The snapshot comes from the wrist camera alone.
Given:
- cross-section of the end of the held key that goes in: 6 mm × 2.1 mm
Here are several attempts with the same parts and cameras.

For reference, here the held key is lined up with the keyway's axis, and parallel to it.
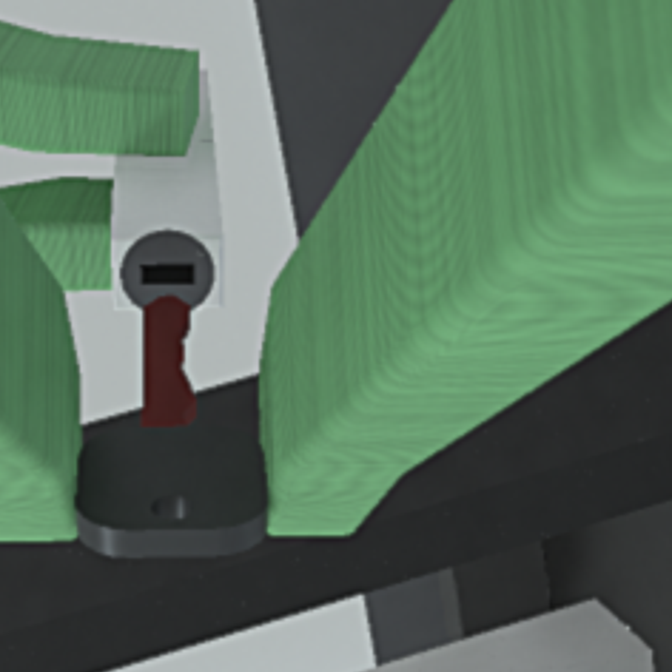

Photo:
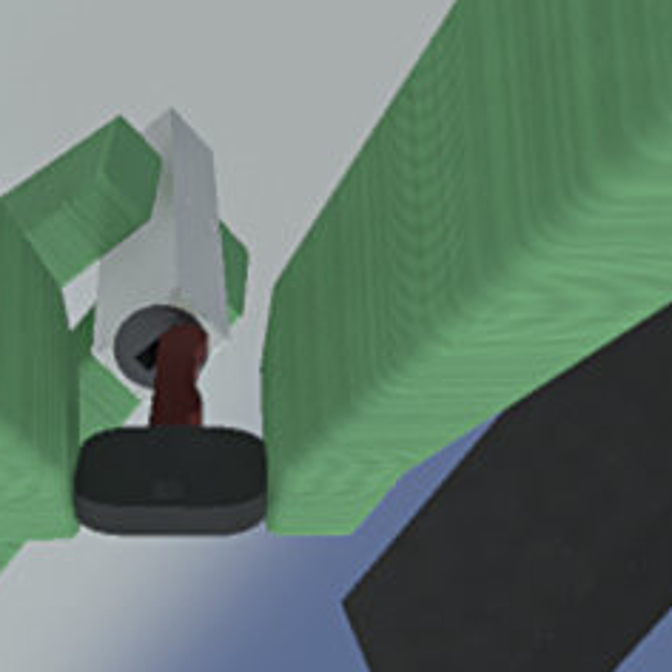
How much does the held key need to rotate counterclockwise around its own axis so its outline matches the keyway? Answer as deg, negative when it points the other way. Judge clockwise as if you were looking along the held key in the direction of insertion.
40.8

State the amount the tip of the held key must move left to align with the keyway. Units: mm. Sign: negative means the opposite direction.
3

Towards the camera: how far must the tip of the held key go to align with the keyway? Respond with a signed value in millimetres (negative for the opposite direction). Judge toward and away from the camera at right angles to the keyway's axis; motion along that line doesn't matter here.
-3

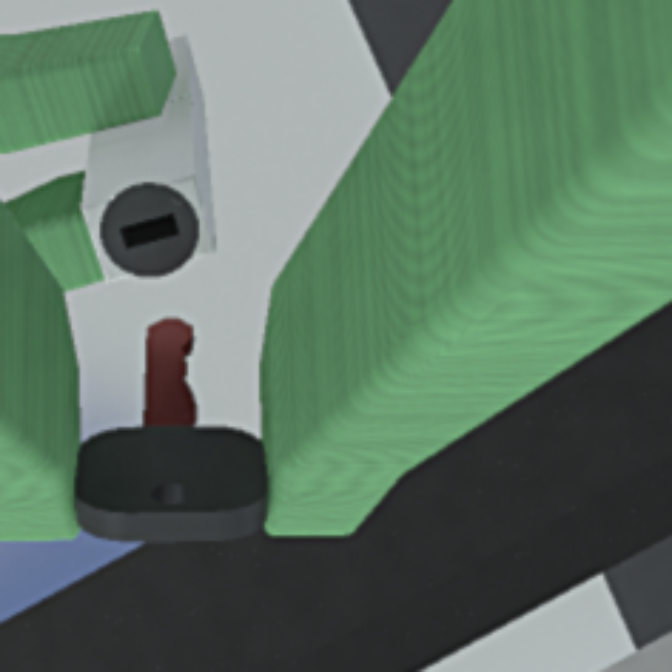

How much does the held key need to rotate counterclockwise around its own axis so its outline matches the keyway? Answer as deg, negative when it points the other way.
15.1

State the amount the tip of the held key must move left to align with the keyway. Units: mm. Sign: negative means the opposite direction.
3

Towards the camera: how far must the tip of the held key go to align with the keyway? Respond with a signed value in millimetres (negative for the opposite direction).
11

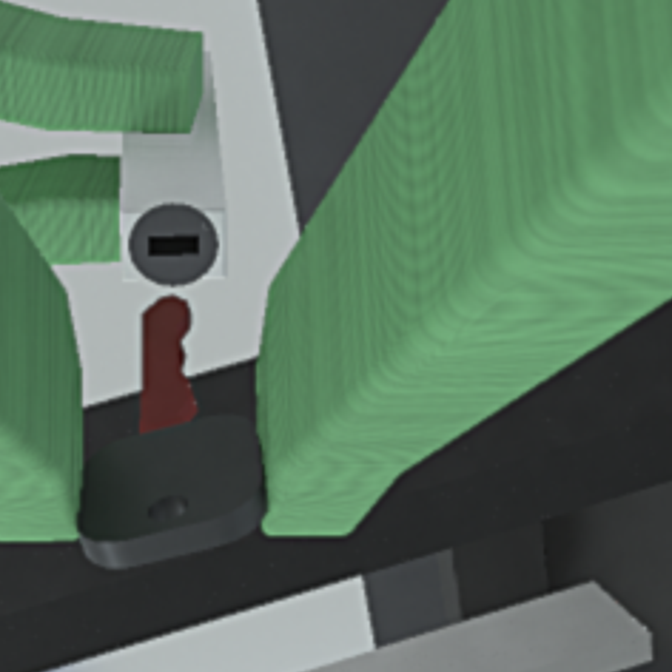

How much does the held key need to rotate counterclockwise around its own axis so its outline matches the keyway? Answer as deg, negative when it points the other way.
-15.2

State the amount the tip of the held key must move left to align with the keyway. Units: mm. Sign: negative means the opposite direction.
-1

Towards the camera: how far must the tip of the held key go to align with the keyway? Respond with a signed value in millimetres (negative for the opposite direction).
-1

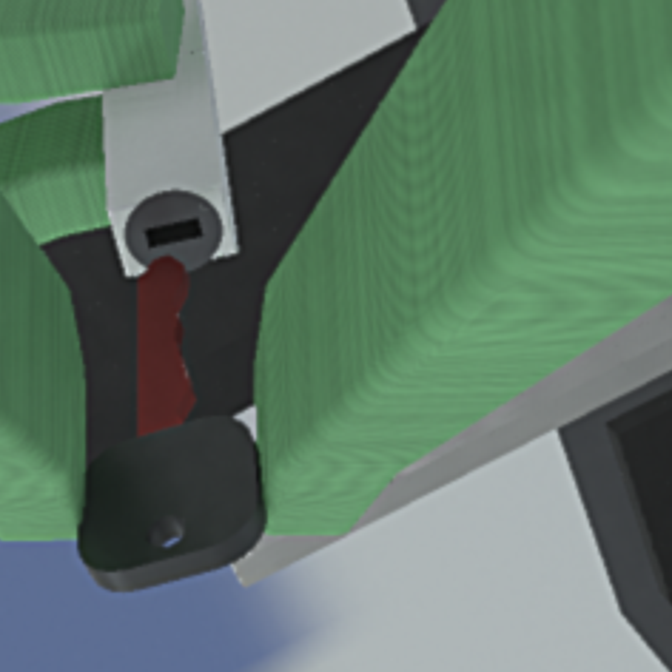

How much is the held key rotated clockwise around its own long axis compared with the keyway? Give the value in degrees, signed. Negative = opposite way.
-7.7

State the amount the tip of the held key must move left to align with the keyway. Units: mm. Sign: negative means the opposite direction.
-1

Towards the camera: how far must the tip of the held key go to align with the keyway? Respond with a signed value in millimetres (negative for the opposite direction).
1

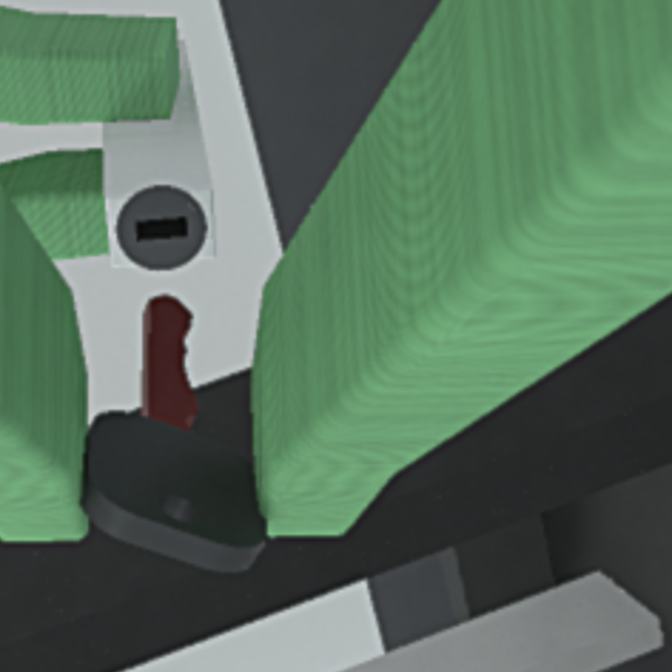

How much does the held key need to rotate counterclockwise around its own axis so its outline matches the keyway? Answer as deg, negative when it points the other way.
26.6

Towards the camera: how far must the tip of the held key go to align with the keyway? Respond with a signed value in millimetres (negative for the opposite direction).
2

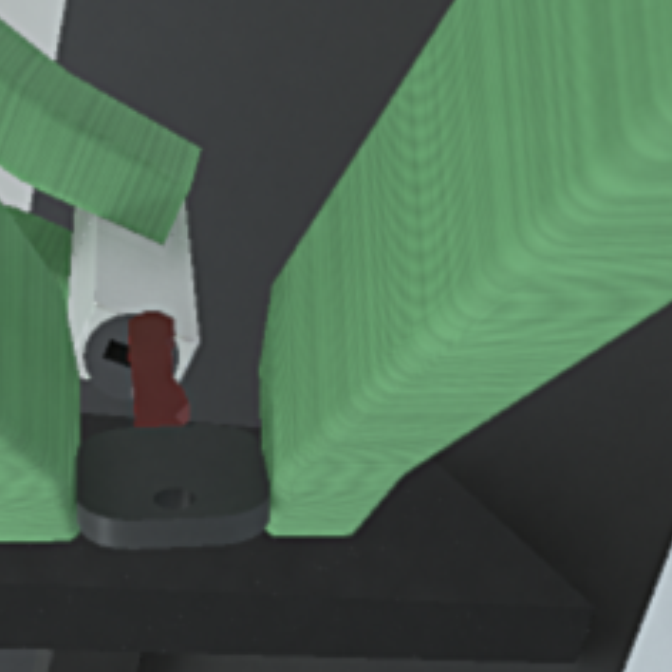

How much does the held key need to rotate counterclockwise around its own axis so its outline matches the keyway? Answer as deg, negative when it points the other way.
-24.5

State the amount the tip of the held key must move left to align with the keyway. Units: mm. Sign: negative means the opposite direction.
3

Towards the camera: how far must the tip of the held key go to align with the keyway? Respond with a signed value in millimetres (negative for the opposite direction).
-5

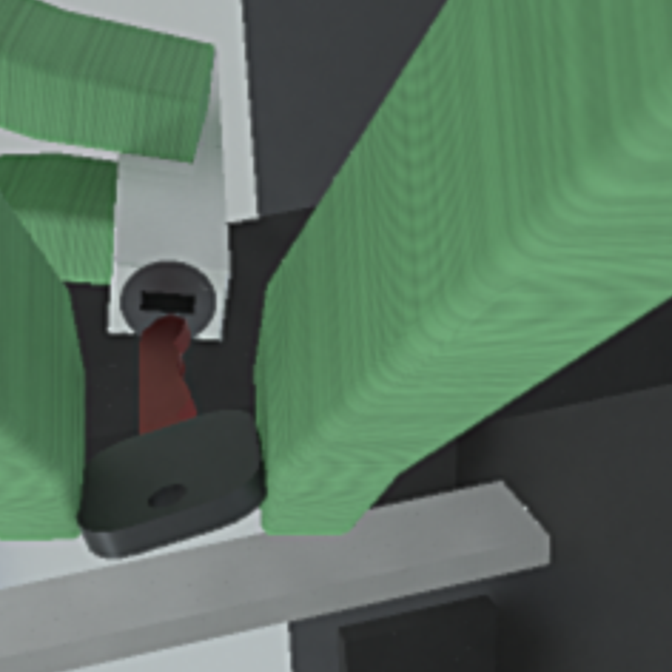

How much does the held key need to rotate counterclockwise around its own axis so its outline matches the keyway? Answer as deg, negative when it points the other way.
-24.8

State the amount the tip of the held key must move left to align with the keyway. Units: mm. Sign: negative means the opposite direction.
0

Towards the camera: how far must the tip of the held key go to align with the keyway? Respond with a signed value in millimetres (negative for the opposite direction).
2
